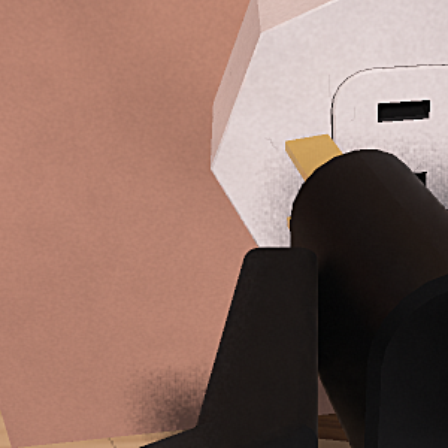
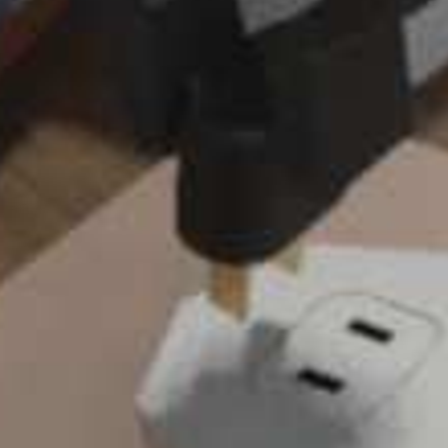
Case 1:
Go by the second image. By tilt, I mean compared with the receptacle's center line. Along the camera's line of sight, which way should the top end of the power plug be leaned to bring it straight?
Away from the camera

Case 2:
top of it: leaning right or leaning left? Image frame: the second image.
right

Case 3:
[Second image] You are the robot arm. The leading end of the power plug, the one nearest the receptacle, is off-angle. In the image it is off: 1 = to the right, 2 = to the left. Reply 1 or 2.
2

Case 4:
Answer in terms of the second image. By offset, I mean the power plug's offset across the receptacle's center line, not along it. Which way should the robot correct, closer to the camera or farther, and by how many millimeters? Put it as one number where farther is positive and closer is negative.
-10 mm

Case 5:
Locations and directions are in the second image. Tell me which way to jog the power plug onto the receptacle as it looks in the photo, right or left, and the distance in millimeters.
Right, 12 millimeters

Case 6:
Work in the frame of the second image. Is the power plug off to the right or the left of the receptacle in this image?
The left
